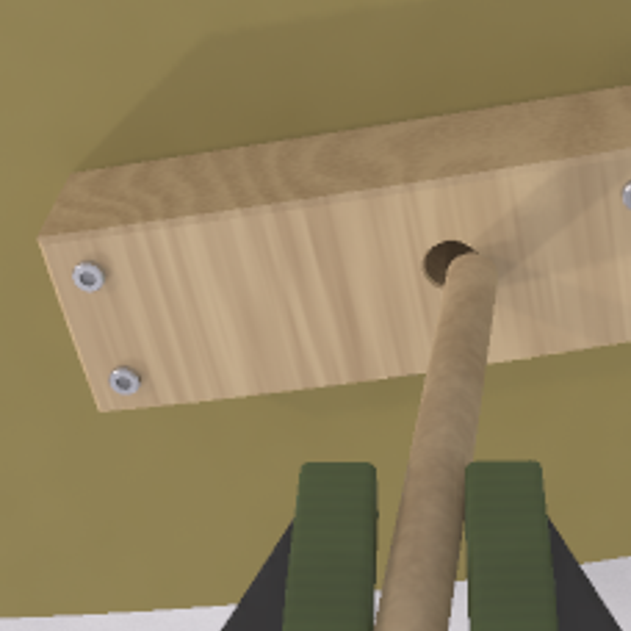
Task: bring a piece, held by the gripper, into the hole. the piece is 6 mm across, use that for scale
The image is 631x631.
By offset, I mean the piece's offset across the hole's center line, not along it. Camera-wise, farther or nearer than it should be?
Farther
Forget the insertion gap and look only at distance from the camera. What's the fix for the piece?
Move it toward the camera.
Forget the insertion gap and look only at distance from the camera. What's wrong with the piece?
Too far from the camera.
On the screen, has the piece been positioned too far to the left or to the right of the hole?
It has been positioned too far to the right.
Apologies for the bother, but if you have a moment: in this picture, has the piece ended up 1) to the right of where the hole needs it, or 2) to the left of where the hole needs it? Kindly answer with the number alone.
1
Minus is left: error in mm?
2 mm
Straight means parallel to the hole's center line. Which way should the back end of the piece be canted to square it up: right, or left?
It should be canted right.
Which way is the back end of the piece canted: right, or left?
It's canted left.
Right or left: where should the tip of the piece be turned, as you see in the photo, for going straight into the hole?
left
